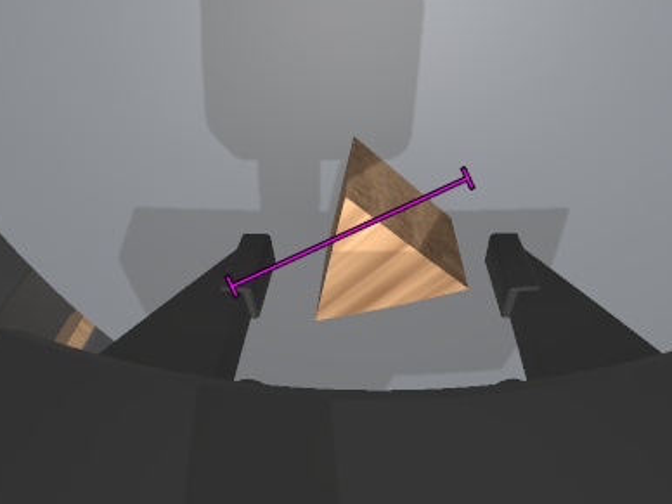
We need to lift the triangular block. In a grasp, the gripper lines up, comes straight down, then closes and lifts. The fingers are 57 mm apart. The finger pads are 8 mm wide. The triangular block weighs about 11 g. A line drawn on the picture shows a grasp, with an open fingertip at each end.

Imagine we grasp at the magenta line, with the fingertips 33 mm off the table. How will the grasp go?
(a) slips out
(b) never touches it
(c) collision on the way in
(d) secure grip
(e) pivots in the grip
b
